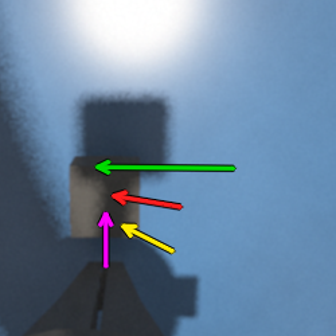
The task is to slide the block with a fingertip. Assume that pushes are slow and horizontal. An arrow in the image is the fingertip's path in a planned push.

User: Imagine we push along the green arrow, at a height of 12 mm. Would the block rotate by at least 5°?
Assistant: Yes
